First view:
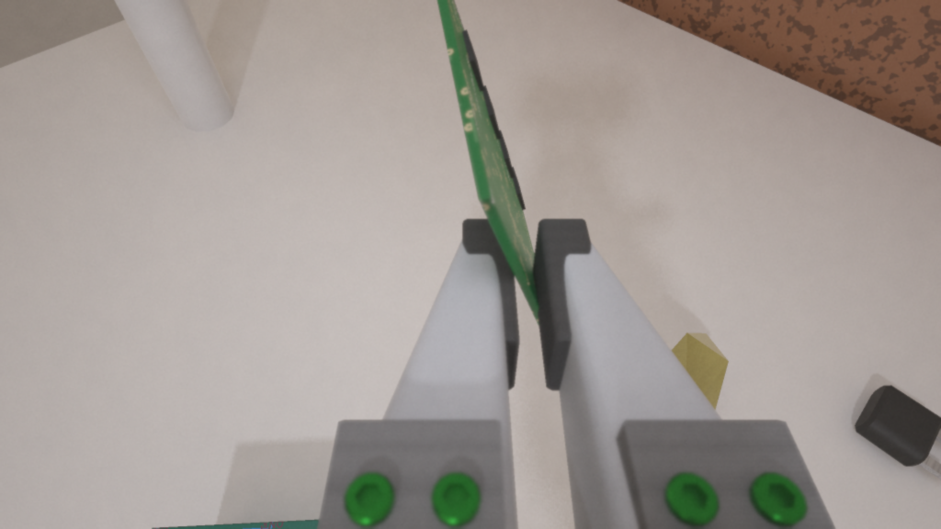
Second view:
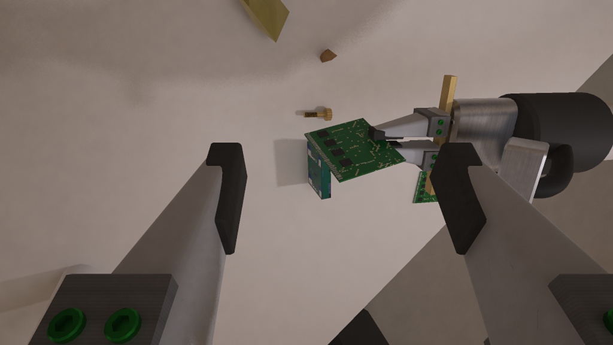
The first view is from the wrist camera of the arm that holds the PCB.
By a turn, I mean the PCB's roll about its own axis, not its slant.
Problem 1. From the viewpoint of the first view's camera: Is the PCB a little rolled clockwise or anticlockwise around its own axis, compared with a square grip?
Anticlockwise
